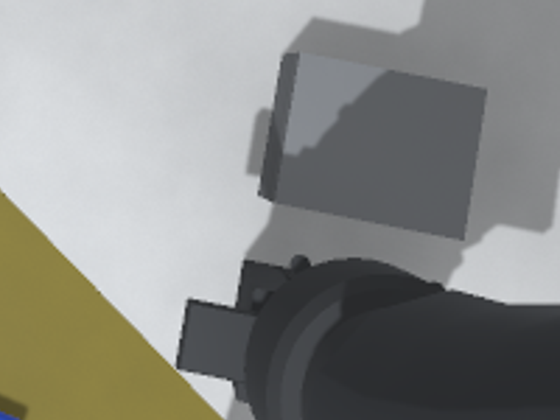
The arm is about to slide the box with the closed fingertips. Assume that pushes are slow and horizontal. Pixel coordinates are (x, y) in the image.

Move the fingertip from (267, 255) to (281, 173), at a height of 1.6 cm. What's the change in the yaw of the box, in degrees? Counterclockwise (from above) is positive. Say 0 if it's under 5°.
-21
